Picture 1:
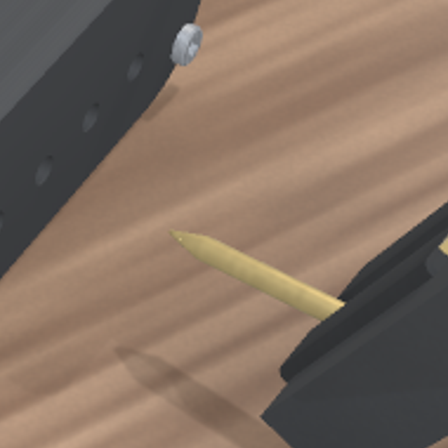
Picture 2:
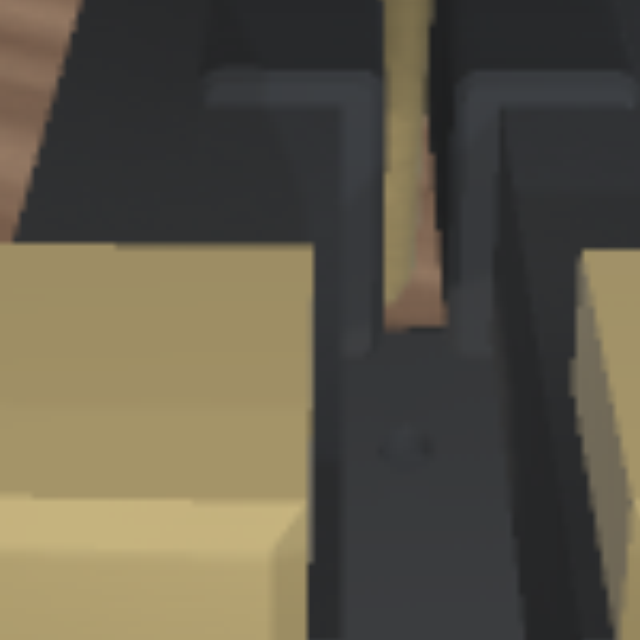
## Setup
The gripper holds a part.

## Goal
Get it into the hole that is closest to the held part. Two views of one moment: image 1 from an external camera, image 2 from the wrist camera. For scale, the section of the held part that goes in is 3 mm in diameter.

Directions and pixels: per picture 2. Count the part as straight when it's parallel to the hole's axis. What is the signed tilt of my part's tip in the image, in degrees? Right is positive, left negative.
-3°

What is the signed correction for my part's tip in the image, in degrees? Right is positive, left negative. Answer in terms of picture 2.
3°

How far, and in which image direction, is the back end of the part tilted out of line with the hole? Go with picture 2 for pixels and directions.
3° to the right

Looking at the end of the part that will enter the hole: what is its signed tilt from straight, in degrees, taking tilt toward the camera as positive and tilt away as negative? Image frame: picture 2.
-3°

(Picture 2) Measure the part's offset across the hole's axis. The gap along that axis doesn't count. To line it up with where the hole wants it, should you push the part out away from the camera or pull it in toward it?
Pull in

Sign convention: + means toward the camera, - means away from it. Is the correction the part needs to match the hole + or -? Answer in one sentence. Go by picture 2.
The correction is +.
